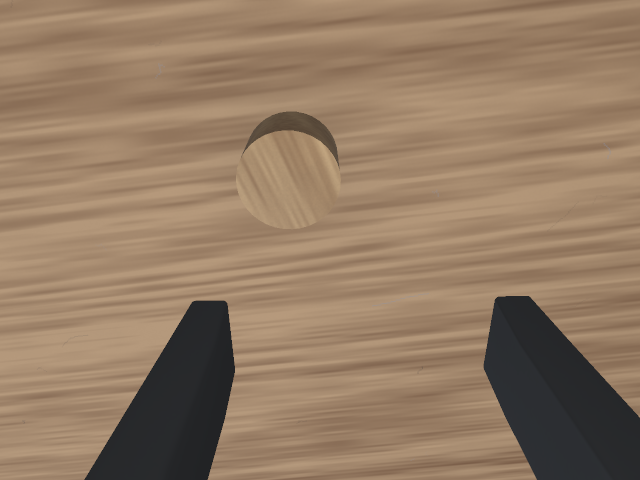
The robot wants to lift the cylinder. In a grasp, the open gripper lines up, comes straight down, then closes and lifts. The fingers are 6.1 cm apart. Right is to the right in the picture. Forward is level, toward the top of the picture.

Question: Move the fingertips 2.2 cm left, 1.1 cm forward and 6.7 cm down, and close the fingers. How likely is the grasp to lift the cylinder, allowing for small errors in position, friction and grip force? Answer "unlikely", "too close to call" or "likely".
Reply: unlikely

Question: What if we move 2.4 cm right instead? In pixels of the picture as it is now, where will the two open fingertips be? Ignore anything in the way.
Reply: (331, 338) and (588, 334)

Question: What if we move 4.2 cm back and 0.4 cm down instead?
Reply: (245, 448) and (461, 445)

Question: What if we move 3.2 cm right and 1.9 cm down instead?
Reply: (360, 294) and (586, 291)

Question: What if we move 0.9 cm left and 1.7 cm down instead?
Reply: (207, 297) and (435, 294)
